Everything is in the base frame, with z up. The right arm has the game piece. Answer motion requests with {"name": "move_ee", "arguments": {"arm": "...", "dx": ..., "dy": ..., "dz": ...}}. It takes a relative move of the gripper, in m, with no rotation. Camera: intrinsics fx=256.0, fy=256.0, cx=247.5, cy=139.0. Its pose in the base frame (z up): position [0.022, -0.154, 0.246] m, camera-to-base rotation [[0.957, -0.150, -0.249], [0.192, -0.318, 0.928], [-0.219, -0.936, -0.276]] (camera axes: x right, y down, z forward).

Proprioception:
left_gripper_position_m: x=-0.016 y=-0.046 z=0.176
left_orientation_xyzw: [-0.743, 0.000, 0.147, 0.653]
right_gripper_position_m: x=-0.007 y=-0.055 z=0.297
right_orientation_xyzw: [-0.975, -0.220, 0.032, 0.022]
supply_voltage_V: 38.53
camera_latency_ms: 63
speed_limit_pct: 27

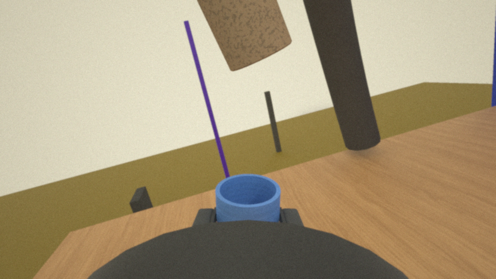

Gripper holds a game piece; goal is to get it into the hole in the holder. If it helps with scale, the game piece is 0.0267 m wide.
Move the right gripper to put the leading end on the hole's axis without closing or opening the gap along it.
{"name": "move_ee", "arguments": {"arm": "right", "dx": -0.005, "dy": -0.001, "dz": 0.001}}
